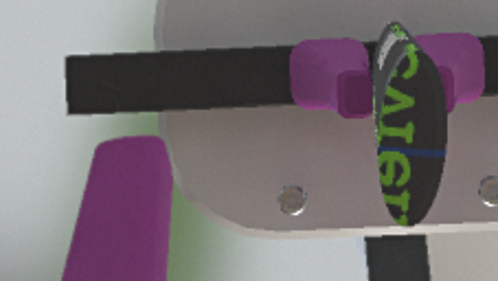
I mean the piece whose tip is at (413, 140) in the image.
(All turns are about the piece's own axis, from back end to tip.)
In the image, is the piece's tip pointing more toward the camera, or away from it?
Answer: Toward

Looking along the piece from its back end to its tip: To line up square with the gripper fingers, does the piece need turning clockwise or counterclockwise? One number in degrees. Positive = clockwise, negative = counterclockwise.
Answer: 6

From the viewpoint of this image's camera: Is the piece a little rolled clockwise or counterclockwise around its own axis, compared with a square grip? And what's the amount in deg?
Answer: Clockwise, 6°

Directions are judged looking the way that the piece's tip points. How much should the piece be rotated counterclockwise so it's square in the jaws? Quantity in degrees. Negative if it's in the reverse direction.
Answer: -6
